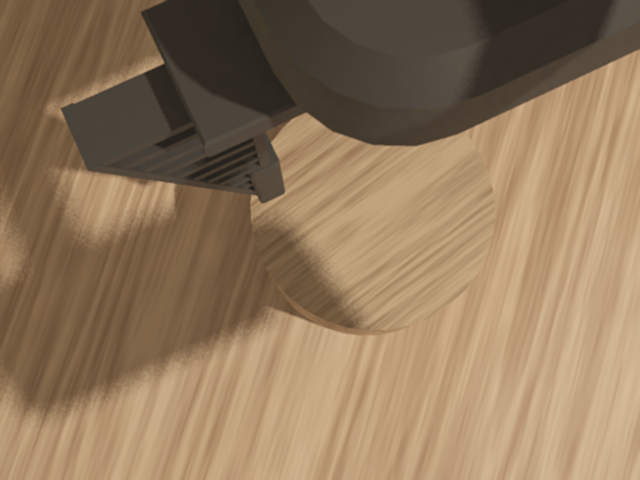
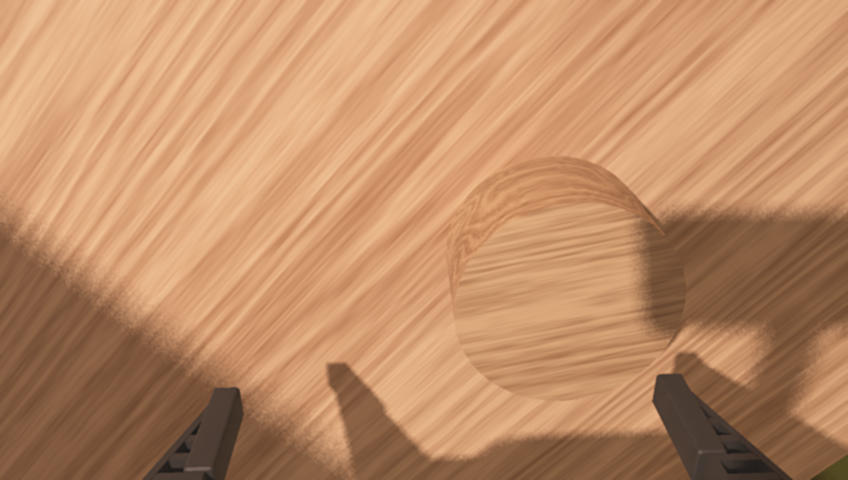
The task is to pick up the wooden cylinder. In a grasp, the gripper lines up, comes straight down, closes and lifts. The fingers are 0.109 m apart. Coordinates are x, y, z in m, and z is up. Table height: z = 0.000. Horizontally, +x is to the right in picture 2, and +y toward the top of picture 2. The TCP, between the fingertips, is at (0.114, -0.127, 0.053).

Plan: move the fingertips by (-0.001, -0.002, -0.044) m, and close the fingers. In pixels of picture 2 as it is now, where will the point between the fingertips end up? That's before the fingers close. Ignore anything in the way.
(438, 312)

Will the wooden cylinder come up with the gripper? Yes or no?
No
